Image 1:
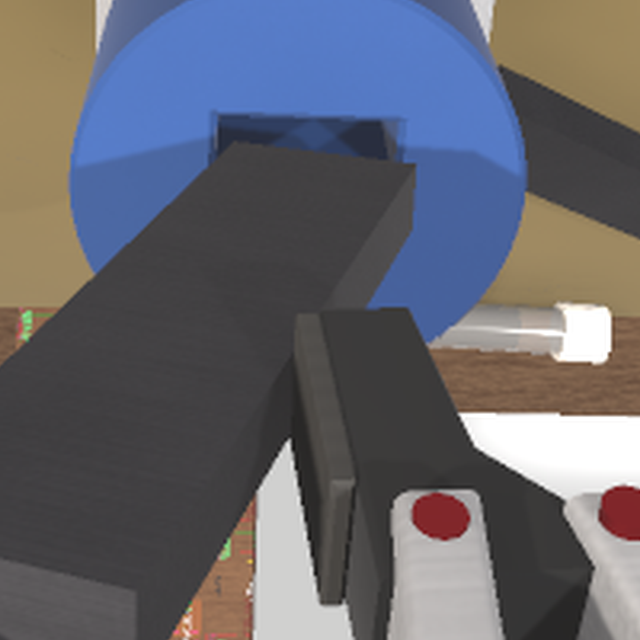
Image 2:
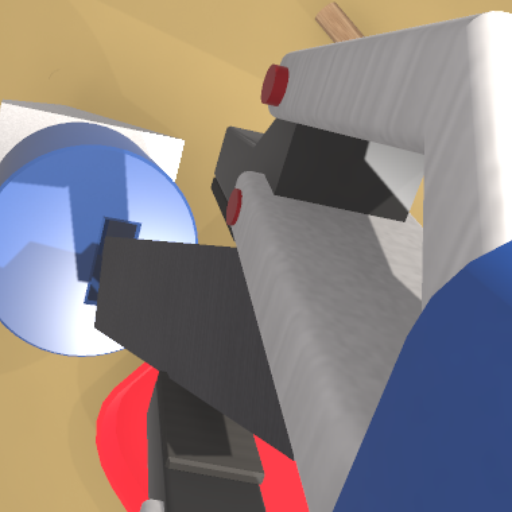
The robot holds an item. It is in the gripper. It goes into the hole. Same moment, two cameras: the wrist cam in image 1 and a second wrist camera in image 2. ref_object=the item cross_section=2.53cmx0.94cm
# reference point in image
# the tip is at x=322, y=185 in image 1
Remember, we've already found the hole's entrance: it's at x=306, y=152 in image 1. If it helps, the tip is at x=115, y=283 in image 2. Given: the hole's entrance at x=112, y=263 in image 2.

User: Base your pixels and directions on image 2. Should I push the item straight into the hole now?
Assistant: No. Swing the item's tail end 13.5 degrees left and 12.9 degrees to the far side, pivoting on its tip. Move the item 0.0010 m right and 0.0016 m to the near side. Then push it straight in.

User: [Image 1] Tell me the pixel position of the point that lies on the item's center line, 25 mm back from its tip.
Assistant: x=266, y=254

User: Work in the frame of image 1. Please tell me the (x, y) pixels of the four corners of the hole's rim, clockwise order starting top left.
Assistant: x=217, y=117, x=399, y=124, x=393, y=186, x=214, y=179

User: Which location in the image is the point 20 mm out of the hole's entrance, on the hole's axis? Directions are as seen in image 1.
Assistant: x=310, y=217

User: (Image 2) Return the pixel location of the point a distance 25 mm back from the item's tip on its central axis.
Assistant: x=145, y=293

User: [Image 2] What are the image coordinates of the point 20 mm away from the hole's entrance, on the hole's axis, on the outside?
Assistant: x=122, y=291

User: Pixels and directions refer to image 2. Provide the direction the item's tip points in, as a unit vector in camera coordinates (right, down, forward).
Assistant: [-0.29, 0.05, 0.96]

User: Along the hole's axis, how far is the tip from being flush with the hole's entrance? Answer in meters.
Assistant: 0.0103 m

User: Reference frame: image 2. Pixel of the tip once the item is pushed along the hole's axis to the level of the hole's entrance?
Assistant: x=110, y=269

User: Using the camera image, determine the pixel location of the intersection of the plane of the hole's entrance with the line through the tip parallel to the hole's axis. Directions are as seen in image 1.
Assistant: x=319, y=153

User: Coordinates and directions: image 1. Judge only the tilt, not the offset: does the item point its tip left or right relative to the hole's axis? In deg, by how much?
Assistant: 17.1 degrees right

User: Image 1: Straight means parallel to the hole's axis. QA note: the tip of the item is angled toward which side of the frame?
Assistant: Right

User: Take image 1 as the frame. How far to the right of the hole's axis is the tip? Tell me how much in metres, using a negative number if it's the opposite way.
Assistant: 0.0018
